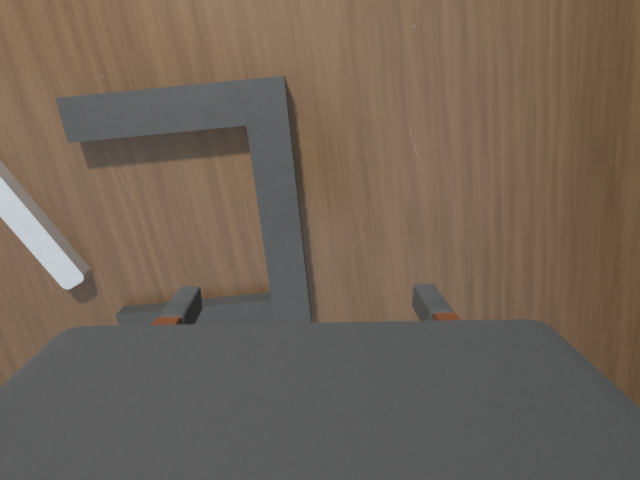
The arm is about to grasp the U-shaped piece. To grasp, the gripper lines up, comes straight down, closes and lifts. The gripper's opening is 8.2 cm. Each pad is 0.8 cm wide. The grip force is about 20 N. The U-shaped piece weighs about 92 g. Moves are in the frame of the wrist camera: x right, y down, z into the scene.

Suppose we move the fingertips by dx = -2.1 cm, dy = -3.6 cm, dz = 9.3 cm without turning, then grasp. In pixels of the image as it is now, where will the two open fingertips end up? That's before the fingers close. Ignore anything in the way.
(210, 217) and (345, 216)

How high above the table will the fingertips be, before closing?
0.5 cm

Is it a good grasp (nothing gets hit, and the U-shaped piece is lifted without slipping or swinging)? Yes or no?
Yes

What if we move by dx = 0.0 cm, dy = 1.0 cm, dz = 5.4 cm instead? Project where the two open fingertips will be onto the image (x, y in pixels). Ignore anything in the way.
(231, 303) and (389, 300)

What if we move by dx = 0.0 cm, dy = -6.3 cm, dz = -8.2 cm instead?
(77, 22) and (506, 25)

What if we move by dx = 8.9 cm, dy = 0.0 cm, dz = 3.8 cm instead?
(411, 287) and (579, 284)

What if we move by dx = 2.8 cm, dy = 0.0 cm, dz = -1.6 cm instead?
(270, 304) and (502, 301)
